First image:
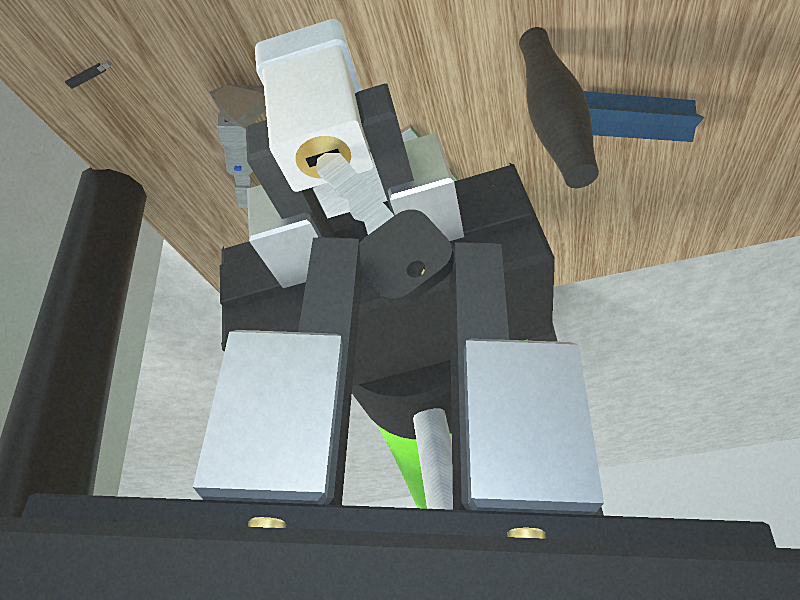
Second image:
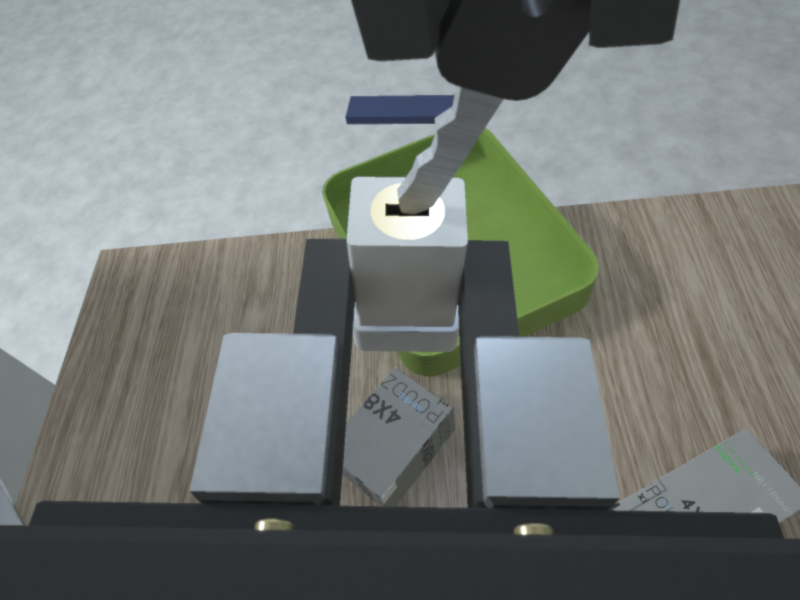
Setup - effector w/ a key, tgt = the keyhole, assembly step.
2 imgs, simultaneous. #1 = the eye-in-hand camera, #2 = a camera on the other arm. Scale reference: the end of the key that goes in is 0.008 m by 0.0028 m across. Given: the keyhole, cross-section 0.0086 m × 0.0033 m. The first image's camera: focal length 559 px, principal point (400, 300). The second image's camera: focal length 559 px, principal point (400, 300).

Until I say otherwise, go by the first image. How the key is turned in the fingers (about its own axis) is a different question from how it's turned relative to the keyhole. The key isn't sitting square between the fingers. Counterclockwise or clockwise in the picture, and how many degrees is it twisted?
Counterclockwise, 21°

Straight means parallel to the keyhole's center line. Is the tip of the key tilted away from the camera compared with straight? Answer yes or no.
yes

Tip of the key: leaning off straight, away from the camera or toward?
Away

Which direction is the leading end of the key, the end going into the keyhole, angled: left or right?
left

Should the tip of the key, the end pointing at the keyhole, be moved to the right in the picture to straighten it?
Yes

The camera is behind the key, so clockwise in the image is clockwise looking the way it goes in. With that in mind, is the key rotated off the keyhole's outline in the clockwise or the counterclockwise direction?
It's rotated off in the counterclockwise direction.
